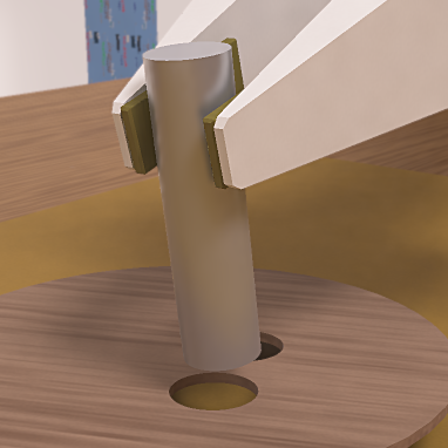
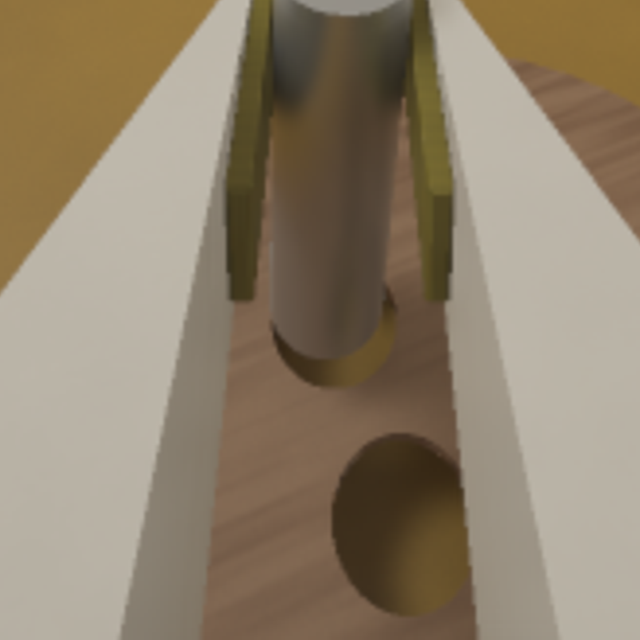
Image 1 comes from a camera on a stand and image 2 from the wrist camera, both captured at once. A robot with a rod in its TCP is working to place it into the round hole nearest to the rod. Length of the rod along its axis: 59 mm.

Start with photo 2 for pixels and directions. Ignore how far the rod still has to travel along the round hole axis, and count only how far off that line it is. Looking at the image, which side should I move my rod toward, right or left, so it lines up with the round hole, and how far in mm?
Right, 1.1 mm

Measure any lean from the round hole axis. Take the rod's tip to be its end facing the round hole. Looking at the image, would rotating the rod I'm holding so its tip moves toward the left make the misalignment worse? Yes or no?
Yes

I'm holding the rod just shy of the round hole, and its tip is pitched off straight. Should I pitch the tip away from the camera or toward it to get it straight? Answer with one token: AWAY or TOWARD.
AWAY

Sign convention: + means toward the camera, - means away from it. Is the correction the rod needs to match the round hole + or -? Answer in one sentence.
The correction is -.

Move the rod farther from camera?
Yes

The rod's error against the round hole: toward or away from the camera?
Toward
